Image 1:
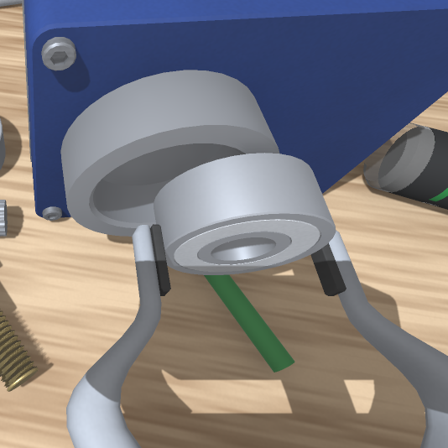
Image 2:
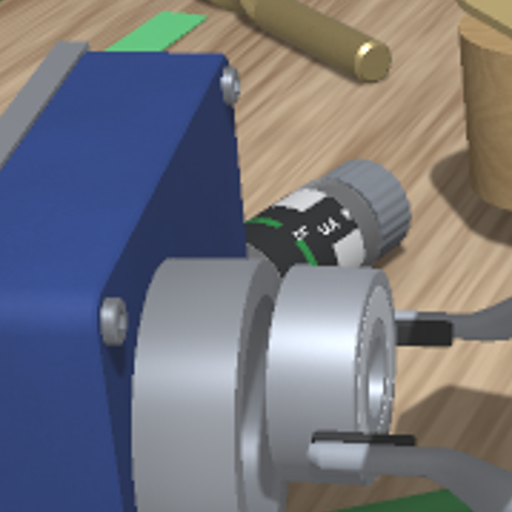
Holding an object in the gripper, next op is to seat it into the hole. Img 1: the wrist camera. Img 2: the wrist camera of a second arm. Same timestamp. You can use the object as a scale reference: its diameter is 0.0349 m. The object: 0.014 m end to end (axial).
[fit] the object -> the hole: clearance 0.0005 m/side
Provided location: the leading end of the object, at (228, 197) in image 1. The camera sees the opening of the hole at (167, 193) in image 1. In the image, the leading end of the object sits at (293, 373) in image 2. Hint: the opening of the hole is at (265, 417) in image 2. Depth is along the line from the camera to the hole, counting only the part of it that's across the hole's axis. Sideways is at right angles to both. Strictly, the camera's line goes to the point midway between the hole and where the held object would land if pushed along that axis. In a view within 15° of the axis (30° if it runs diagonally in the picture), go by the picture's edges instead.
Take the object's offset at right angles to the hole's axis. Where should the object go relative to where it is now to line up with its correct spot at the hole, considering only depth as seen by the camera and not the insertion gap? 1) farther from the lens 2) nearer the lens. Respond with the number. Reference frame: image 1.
2
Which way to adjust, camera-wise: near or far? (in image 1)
Near.
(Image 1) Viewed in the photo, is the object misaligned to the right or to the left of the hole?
Right
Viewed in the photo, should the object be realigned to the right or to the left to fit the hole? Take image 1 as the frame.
Left
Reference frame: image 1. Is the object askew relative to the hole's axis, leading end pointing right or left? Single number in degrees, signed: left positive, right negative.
-4
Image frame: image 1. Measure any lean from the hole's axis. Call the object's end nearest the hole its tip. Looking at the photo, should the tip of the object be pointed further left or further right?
It should be pointed further left.
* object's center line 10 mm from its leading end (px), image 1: (238, 235)
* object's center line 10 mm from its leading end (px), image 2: (354, 376)
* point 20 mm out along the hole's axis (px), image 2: (394, 419)
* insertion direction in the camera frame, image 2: [-1.00, -0.01, 0.03]
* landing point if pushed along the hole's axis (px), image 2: (280, 372)
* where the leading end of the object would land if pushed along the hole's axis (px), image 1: (225, 189)
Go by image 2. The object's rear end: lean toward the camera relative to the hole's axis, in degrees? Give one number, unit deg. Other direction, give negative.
+4
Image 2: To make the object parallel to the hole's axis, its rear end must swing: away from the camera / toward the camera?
away
